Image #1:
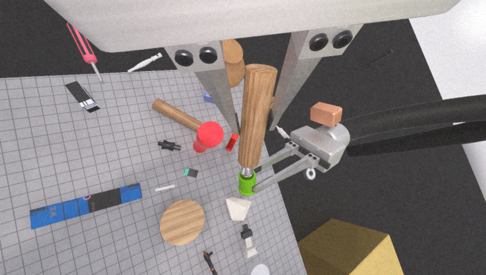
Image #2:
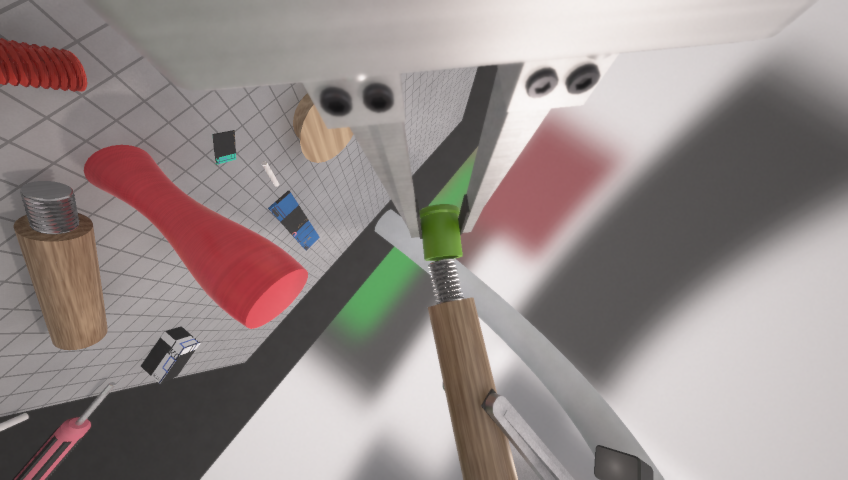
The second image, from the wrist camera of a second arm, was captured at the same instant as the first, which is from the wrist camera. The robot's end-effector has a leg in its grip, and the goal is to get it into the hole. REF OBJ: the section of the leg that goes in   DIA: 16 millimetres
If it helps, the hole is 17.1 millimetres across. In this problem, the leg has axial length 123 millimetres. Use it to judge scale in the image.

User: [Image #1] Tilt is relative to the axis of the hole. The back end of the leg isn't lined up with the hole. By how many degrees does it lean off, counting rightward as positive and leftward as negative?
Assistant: +7°
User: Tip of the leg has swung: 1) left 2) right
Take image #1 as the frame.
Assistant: 1
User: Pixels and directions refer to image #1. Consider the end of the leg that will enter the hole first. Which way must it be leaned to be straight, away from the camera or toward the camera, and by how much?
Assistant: Toward the camera, 2°
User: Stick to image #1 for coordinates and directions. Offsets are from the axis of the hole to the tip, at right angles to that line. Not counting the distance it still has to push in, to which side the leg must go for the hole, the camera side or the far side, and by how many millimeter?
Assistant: To the camera side, 2 mm.
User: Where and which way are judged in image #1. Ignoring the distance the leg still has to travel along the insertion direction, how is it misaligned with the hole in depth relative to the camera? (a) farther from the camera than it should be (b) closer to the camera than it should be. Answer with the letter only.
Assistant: a
